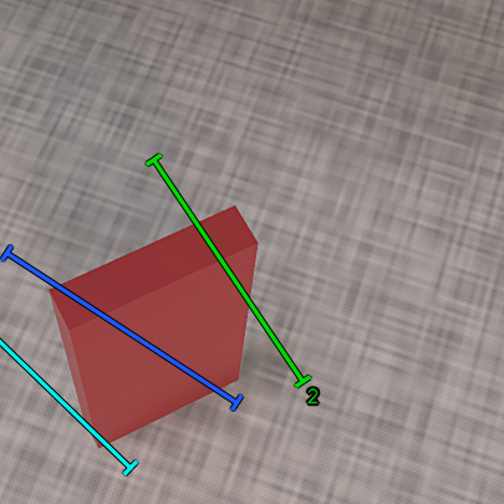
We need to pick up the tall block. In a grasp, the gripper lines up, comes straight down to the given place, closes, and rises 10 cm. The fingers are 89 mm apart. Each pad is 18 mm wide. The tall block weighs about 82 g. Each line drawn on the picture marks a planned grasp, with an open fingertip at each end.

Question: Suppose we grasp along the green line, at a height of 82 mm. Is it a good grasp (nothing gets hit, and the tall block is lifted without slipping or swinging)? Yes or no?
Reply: Yes
